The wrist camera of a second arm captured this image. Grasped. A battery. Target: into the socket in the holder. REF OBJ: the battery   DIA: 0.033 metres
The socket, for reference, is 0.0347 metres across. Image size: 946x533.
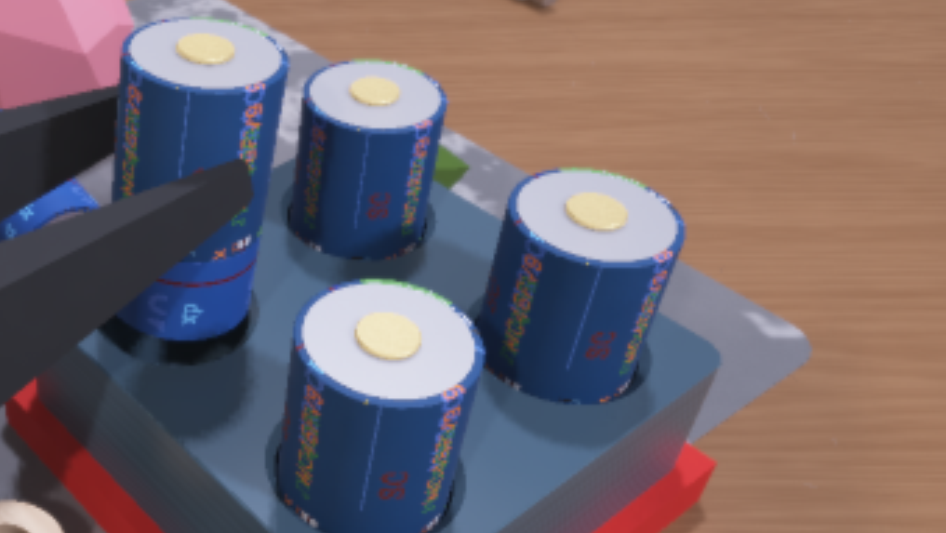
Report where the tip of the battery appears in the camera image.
(176, 294)
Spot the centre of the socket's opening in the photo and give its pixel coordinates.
(174, 307)
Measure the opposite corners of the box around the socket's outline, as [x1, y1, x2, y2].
[100, 259, 250, 359]
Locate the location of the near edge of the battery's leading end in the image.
(176, 341)
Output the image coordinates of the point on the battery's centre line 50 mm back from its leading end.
(199, 101)
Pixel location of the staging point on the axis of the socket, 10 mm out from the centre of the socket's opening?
(175, 274)
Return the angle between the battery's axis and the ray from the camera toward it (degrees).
52°
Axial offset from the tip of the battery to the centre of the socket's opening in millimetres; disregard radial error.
4.3 mm
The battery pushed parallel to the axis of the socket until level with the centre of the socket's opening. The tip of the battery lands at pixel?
(176, 308)
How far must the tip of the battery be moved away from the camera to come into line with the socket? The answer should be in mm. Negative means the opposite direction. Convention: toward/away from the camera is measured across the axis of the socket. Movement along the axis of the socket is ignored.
0.3
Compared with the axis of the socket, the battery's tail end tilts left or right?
Right
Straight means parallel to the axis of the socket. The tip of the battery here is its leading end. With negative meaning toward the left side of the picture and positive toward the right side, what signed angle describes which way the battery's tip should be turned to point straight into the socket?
+4°
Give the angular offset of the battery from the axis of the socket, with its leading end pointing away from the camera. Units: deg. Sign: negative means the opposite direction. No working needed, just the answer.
-3
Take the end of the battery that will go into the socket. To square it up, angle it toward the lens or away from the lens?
Away from the lens
